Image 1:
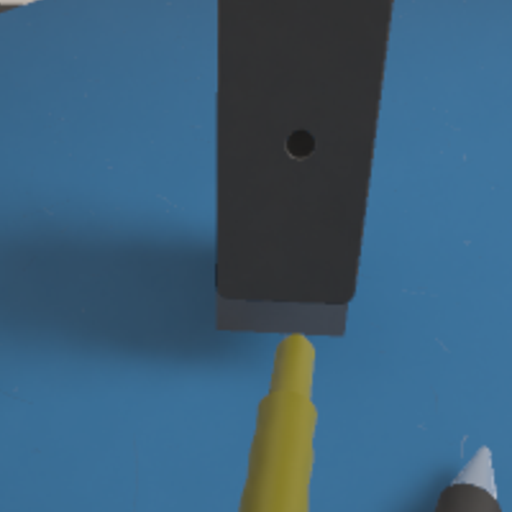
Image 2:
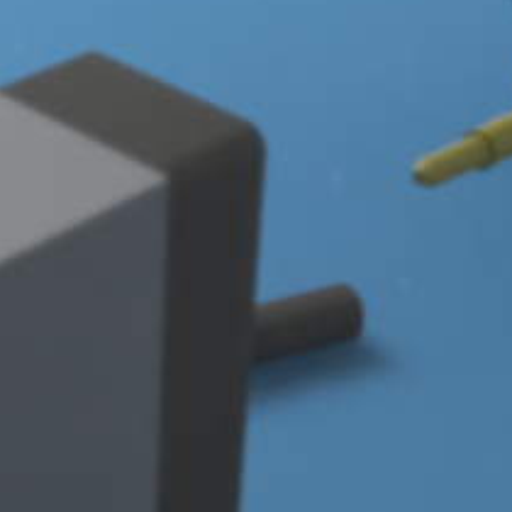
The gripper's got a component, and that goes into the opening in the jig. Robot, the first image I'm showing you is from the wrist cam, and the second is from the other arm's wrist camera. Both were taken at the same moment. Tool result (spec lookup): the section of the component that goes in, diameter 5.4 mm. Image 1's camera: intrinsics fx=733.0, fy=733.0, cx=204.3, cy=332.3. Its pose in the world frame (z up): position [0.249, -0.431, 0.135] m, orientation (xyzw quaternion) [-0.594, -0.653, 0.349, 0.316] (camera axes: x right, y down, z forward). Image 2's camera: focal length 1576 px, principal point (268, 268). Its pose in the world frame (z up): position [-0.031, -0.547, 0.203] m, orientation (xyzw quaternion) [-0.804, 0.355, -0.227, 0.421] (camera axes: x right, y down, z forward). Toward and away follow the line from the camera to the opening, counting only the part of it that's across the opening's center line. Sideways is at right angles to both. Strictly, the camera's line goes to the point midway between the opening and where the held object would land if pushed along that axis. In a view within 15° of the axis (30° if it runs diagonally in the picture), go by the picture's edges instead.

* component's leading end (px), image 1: (296, 341)
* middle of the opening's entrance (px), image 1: (300, 144)
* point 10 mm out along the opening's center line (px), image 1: (301, 162)
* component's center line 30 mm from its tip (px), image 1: (275, 498)
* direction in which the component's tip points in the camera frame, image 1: [0.18, -0.56, 0.81]
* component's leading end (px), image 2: (418, 177)
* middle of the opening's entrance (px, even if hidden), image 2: (160, 282)
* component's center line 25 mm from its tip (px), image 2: (510, 135)
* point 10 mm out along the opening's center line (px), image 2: (209, 255)
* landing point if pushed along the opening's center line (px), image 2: (162, 328)
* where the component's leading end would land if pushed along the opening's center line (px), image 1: (294, 178)
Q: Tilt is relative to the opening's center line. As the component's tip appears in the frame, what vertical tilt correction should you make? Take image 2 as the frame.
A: Tip tilted down
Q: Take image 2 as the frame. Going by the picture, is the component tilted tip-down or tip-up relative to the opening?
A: tip-up
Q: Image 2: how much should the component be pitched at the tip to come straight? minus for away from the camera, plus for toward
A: +3°
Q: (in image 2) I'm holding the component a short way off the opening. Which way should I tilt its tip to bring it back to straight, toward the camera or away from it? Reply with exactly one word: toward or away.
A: toward
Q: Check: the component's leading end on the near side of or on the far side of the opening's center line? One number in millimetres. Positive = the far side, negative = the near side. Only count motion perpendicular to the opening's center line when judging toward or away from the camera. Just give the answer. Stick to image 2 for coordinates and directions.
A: 5
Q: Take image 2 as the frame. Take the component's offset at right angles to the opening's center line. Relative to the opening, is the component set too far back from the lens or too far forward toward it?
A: Too far back from the lens, 5 mm.
